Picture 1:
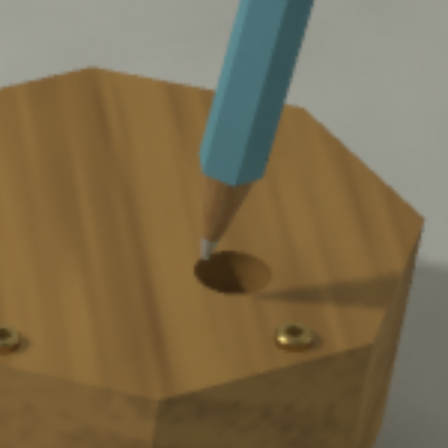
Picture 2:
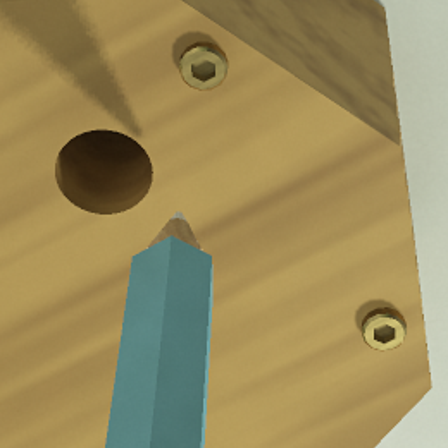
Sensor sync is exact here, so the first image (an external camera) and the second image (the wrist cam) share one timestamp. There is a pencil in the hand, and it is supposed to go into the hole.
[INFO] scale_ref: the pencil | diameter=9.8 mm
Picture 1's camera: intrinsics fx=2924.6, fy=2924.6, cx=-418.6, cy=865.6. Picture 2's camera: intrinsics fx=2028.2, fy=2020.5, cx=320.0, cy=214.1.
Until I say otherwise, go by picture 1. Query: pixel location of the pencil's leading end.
(205,258)
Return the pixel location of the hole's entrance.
(233,272)
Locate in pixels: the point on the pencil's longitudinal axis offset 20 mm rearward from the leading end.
(237,141)
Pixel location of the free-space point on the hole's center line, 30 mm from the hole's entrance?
(261,91)
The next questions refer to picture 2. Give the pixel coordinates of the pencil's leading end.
(178,215)
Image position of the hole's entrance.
(103,172)
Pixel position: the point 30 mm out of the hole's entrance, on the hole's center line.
(83,314)
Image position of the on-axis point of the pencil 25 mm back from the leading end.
(168,316)
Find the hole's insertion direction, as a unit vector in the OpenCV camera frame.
[-0.02, -0.51, 0.86]
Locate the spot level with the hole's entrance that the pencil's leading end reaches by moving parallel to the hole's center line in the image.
(181,184)
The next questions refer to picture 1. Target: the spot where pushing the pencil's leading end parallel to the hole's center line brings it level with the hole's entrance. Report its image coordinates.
(198,299)
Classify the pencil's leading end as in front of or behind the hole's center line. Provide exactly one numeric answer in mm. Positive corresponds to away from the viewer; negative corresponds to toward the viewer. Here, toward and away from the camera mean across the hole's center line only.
-8.0
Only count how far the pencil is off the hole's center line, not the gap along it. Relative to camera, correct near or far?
Far
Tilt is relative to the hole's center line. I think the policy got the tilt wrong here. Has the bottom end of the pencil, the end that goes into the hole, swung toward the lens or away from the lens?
away
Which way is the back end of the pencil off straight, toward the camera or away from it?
Toward the camera, by 2°.
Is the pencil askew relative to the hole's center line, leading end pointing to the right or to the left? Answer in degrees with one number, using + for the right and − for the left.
-6
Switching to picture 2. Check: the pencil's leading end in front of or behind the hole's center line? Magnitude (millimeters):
Behind, 0.4 mm
